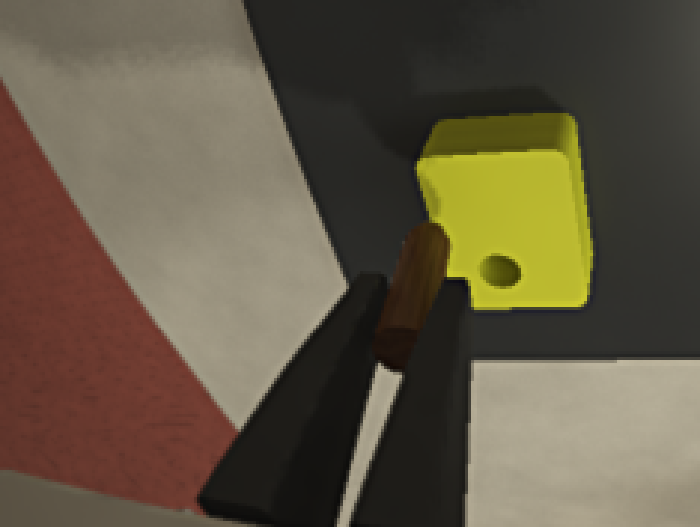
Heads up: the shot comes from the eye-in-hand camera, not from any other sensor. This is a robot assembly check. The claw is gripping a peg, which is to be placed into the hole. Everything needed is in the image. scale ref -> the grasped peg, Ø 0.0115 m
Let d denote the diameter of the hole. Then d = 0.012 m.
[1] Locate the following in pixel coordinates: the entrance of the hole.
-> [500, 271]
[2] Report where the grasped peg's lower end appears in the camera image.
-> [430, 233]
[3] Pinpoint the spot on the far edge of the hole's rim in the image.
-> [494, 286]
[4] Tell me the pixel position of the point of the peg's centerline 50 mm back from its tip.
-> [402, 348]
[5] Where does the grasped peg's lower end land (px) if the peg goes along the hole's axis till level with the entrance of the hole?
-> [436, 218]
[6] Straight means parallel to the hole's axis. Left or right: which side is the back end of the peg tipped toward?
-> Right
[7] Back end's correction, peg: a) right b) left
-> b
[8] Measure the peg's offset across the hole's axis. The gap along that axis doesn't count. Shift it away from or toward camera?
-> Away
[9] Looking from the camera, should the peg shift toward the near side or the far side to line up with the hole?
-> Far side
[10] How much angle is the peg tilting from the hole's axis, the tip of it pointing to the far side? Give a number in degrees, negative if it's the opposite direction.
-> 15
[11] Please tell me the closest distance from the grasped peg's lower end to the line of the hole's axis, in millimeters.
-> 23 mm
